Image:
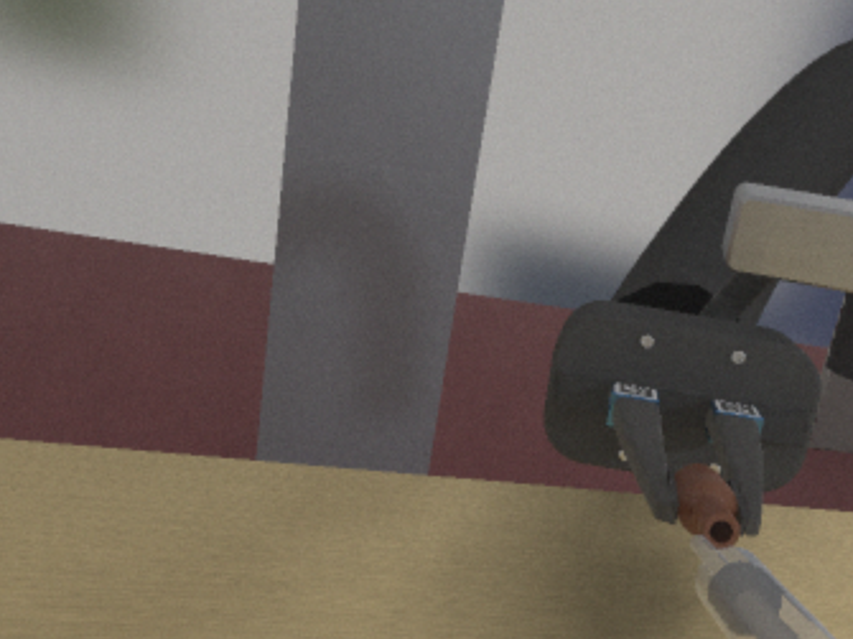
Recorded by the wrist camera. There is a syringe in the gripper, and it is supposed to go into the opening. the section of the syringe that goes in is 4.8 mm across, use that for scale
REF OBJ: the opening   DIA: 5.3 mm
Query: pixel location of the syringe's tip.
(698, 542)

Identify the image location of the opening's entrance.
(721, 531)

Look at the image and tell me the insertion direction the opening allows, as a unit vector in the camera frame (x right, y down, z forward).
[0.02, -0.11, 0.99]

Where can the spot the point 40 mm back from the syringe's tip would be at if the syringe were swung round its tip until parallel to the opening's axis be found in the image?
(722, 594)

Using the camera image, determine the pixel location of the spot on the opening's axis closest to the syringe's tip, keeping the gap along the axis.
(721, 532)

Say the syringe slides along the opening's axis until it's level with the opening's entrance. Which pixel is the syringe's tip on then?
(698, 542)

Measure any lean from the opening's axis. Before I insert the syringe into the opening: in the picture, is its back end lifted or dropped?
Dropped

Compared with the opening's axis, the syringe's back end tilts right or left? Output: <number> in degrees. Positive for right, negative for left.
9

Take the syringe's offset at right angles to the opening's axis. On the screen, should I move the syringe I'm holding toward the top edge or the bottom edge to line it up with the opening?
top

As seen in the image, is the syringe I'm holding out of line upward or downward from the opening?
downward

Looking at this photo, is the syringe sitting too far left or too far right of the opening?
It's sitting too far left.

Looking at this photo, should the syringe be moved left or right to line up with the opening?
It should be moved right.

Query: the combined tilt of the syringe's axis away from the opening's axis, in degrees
11°
